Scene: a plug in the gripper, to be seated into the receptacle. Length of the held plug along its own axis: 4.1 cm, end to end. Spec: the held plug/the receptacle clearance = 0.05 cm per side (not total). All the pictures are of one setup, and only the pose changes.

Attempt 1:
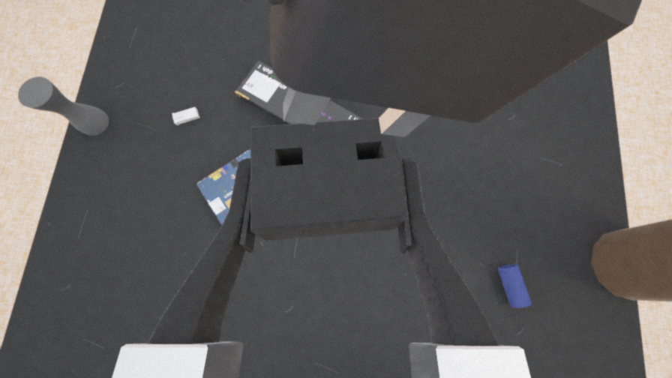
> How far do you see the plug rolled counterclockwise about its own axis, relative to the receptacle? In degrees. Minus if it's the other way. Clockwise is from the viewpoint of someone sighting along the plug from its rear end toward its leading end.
0

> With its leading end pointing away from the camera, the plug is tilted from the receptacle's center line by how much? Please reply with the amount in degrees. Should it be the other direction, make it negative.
-3

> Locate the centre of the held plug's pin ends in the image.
(347, 122)

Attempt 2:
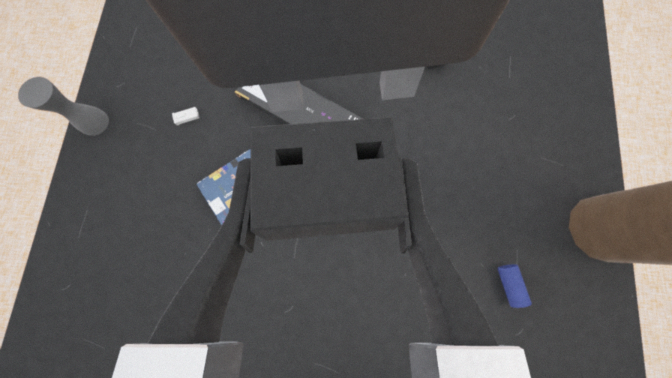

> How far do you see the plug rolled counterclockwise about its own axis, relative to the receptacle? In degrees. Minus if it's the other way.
0

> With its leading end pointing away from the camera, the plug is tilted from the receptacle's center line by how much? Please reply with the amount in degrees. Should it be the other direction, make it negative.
2

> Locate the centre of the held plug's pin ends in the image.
(341, 97)

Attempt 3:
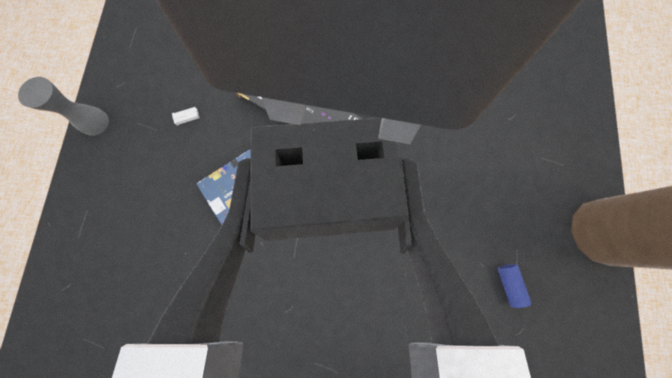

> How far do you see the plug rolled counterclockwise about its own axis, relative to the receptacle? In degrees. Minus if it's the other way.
-16

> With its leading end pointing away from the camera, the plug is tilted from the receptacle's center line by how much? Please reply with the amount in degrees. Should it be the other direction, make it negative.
0

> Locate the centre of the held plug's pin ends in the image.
(340, 124)

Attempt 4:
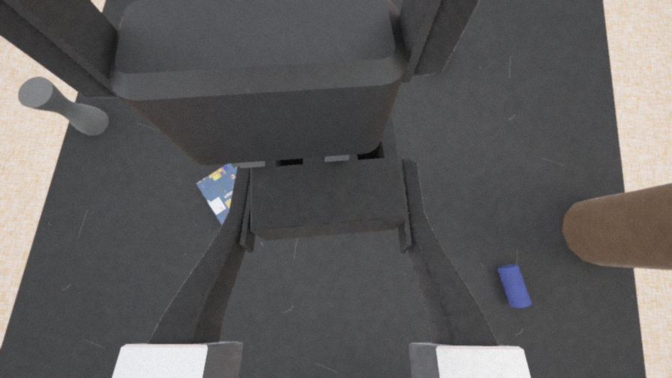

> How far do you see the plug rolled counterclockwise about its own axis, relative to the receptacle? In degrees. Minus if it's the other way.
0

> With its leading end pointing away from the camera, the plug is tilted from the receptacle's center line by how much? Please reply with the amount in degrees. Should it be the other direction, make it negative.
0

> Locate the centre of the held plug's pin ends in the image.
(295, 157)

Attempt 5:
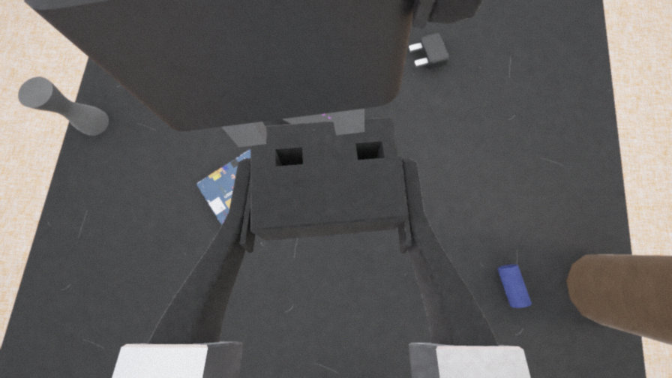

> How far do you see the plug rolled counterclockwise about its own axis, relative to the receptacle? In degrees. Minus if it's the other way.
0

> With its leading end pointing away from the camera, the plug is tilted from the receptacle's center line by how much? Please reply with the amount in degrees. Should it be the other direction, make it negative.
-3

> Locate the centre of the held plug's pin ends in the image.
(301, 133)

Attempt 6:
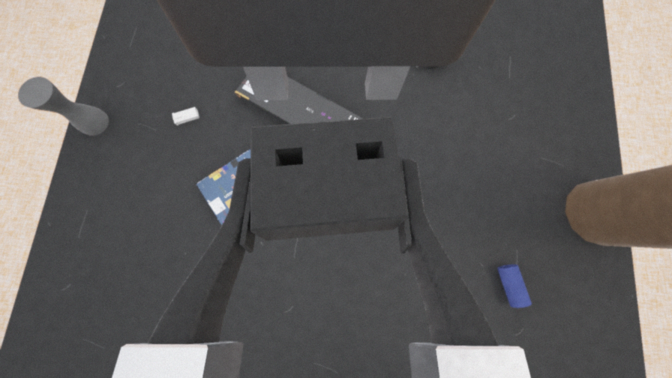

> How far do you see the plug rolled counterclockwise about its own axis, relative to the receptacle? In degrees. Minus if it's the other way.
-3

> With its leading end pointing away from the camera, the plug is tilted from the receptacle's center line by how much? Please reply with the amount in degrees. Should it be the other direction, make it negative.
1

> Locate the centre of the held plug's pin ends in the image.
(327, 92)

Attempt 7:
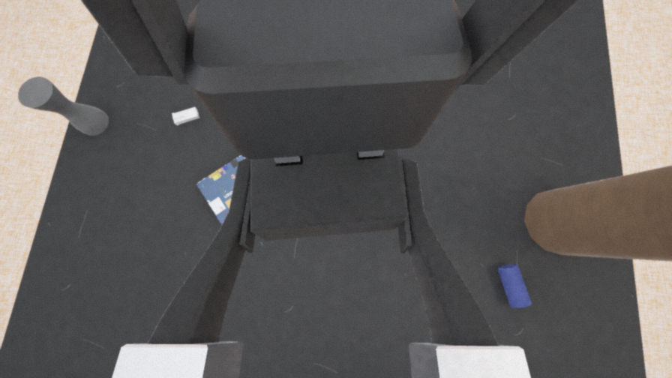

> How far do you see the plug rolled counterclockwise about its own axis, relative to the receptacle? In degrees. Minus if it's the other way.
0

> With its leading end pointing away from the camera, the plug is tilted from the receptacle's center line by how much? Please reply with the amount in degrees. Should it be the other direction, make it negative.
0

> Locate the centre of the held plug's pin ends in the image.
(328, 153)

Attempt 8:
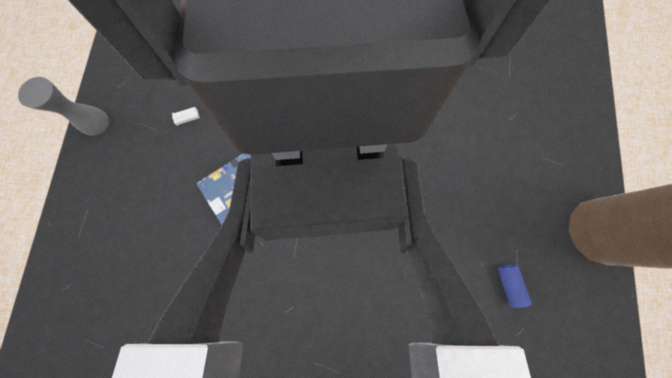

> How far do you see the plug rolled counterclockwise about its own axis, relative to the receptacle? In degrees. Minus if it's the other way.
0

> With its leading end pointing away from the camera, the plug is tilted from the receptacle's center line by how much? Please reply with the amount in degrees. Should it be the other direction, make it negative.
0

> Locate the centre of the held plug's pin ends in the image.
(329, 149)
